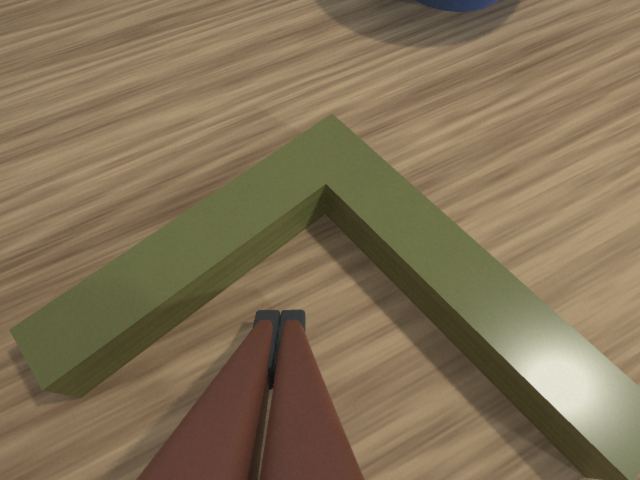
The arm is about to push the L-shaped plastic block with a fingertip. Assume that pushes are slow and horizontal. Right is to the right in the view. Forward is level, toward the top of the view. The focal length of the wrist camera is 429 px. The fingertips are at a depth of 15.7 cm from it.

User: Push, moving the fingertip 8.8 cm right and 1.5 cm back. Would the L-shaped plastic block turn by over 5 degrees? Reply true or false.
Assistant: true
